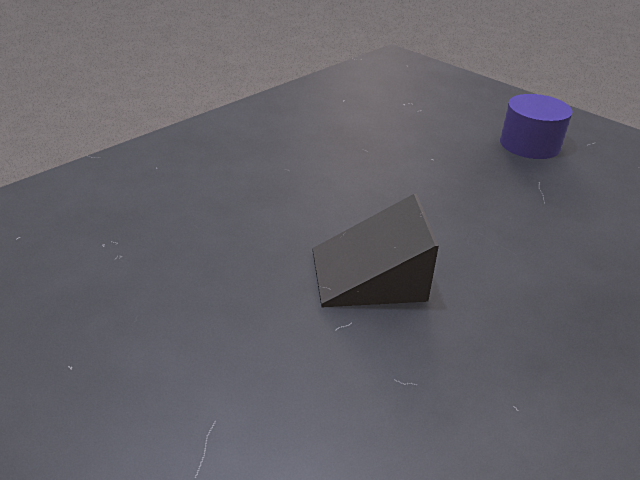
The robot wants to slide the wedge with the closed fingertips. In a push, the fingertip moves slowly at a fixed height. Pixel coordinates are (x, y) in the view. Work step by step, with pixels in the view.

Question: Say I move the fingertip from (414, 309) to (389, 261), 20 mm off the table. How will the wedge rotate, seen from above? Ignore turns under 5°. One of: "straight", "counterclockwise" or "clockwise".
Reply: Center of mass: (384, 256)
Looking along the push, its line passes 1 mm left of the center of mass.
That leaves almost no lever to turn it.
Answer: straight
